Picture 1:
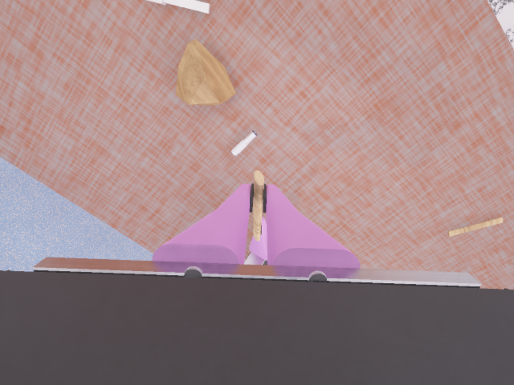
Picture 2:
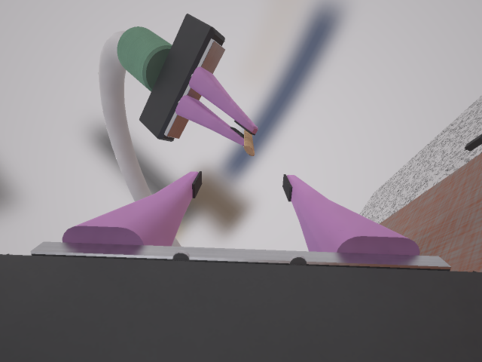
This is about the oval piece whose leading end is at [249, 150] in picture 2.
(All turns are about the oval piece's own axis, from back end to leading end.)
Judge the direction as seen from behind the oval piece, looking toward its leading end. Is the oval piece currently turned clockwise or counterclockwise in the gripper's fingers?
Counterclockwise
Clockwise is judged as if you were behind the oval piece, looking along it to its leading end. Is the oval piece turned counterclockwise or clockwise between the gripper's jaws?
Counterclockwise
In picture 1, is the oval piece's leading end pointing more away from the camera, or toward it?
Away
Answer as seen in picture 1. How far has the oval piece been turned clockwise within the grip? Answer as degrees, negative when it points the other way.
-16.4
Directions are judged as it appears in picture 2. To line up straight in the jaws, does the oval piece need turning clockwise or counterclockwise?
Counterclockwise
